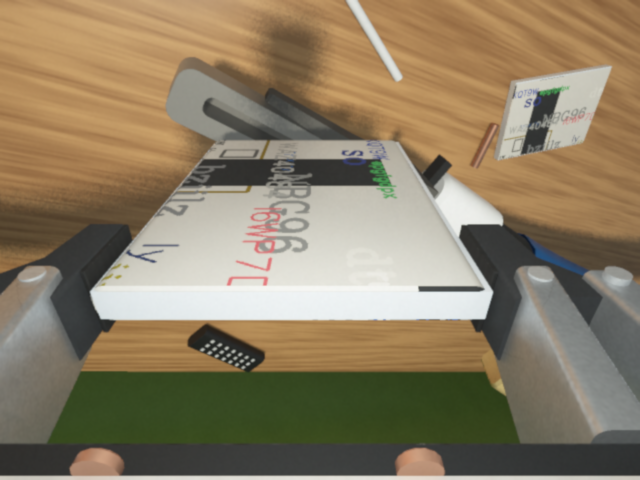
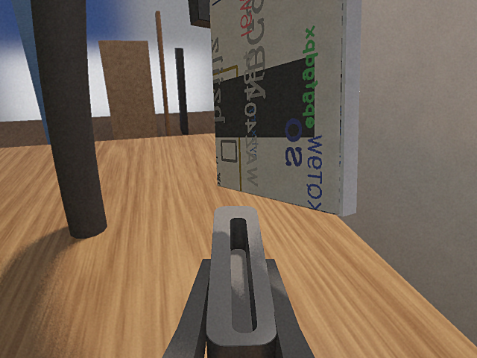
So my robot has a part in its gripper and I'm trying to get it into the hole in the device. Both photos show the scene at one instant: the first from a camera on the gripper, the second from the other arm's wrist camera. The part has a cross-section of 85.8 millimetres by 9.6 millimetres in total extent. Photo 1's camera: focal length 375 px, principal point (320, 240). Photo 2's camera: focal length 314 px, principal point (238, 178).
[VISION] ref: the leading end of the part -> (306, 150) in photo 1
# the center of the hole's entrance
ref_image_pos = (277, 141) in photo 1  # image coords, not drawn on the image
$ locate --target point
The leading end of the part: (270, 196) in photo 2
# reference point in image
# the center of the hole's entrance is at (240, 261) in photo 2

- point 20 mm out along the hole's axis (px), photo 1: (283, 156)

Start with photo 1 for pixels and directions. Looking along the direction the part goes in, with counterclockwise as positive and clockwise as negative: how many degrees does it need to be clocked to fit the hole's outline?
-32.7°
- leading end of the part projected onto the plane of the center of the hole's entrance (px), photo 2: (267, 262)
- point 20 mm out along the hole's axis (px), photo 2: (240, 228)
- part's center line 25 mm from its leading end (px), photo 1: (304, 168)
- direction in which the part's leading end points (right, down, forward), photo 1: [0.00, -0.51, 0.86]
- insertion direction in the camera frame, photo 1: [-0.24, -0.59, 0.77]
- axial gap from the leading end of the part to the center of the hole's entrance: 38 mm
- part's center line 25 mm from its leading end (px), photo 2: (269, 141)

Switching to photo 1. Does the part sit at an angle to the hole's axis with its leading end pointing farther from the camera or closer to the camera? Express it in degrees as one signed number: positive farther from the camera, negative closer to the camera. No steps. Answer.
11.4
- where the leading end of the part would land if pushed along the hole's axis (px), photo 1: (291, 121)

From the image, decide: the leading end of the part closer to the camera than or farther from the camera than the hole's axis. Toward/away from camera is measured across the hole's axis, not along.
closer

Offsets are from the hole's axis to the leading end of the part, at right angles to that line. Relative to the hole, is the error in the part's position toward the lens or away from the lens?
Toward the lens

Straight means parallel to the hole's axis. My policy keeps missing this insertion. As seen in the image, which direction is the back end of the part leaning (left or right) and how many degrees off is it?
Left, 10.3 degrees

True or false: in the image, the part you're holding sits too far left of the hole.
False

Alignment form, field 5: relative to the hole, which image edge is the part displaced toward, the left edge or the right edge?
Right edge
